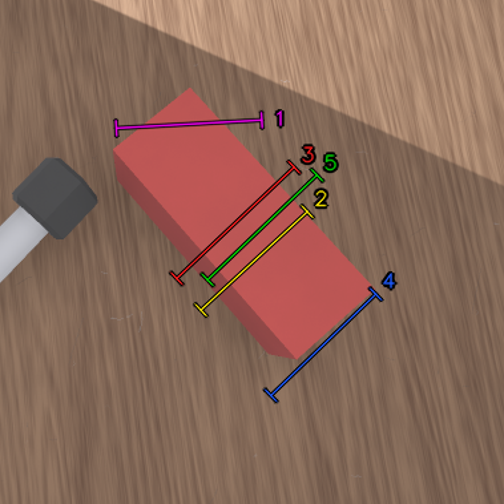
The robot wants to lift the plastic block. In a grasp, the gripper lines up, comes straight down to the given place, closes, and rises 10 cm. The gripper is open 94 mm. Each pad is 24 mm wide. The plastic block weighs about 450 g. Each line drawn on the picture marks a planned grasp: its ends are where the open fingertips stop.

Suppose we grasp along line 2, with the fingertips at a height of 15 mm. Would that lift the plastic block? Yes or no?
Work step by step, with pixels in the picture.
Open fingertips: (200, 310) and (307, 211)
Way in: clear.
The fingers overlap it by 41 mm from their tips.
Width at the pads: 58 mm
Once gripped, the pads press on it head-on.
Weight: about 450 g
Center of mass: (231, 228), 25 mm horizontally from the middle of where it's gripped
The pads can hold that.
Answer: Yes
